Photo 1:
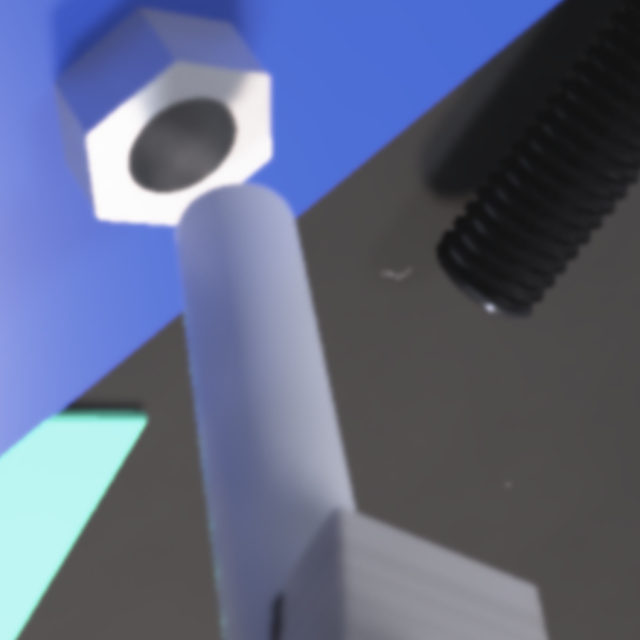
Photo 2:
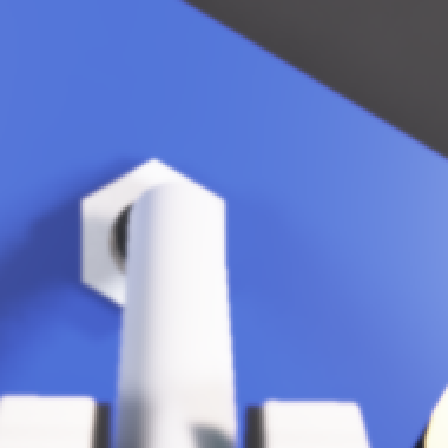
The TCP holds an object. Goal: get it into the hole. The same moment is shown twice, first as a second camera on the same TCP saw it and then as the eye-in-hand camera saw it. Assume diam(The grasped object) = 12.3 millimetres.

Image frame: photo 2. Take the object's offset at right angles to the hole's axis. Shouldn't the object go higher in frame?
No
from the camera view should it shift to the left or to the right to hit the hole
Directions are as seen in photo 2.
to the left
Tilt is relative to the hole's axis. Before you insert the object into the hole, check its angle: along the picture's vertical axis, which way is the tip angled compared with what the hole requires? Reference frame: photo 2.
Up
